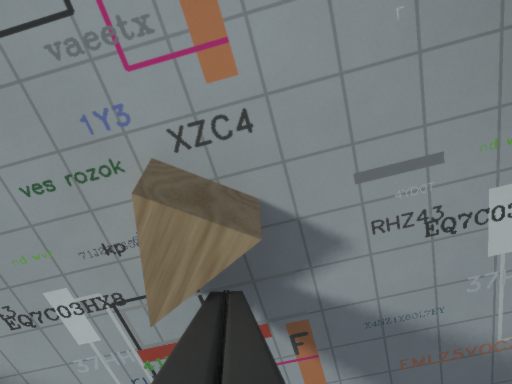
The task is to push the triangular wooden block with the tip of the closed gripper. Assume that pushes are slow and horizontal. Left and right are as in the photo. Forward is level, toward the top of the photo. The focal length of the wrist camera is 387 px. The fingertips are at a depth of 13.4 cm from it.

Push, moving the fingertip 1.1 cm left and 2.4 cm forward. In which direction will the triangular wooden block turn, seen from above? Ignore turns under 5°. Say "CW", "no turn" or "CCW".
CW
